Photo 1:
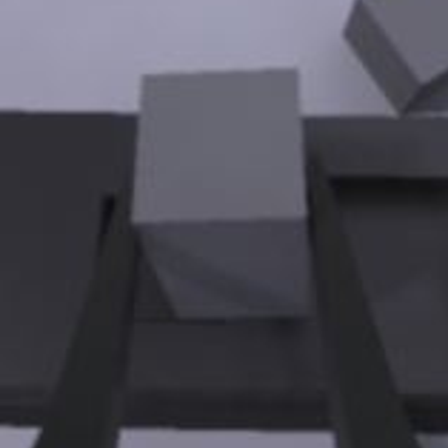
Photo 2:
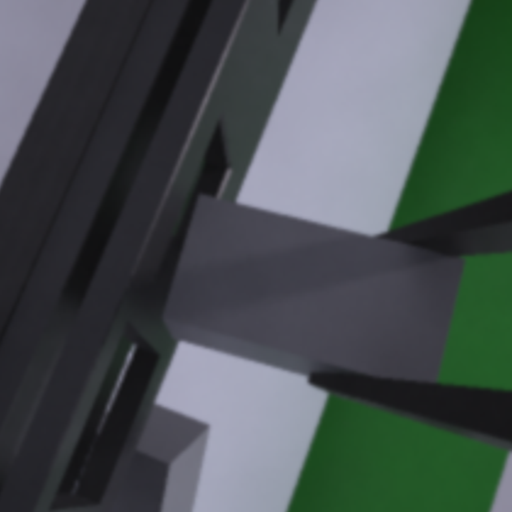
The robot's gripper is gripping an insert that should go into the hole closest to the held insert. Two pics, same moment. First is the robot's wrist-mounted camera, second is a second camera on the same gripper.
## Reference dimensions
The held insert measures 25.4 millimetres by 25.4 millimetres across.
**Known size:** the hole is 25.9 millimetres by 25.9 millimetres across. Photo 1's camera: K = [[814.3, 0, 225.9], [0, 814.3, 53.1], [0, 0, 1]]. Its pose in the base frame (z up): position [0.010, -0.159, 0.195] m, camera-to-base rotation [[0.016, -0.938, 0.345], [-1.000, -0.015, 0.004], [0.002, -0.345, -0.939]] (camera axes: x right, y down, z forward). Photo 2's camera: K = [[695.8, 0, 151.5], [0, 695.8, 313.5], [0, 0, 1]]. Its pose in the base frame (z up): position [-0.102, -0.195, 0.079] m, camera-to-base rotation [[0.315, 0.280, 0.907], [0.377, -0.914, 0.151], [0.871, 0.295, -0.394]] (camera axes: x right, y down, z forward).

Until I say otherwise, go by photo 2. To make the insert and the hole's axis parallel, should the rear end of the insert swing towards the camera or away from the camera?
towards

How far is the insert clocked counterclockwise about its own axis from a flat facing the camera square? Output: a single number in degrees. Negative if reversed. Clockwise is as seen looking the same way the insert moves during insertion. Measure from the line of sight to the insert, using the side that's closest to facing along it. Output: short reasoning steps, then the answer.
Across its tip, its midline runs from (168, 329) to (202, 215)
Square to the camera, that would run from (170, 330) to (201, 212)
So it's rolled about 13° clockwise
Answer: -13

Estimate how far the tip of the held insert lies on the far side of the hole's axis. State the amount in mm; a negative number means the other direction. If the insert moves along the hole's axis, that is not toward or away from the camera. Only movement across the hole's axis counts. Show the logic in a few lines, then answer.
Photo 2: tip at (185, 271), hole at (205, 197)
Photo 1: tip at (242, 254), hole at (161, 254)
Let g be the gap along the axis, d the offset away from photo 2's camera, and s the offset downward in photo 2
s ≈ 16.1 mm
In photo 2 it looks 0.8 mm out along the axis: 0.97 g + 0.23 d - 0.01 s = 0.8
In photo 1 it looks -4.2 mm out along the axis: 0.27 g + 0.96 d = -4.2
Solving: g = 2.2 mm, d = -5.0 mm
Answer: -5.0

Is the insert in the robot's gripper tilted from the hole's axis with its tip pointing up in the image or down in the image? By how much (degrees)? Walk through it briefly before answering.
Tip at (185, 271)
50 mm back along its center line: (428, 335)
If it were straight, that would be at (426, 354)
The difference has a component of 17.8 px up in the image
At about 5.16 px/mm, that's 17.8 / 5.16 = 3.4 mm
Its rear end leans asin(3.4 / 50) = 4° that way, so its tip points down in the image
Answer: down, 4°
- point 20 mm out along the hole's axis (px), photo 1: (154, 225)
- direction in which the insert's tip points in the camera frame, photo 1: [0.09, 0.55, 0.83]
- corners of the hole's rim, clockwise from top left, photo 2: (222, 114), (230, 170), (190, 269), (173, 230)
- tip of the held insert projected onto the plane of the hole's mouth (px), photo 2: (175, 268)
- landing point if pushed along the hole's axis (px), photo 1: (242, 257)
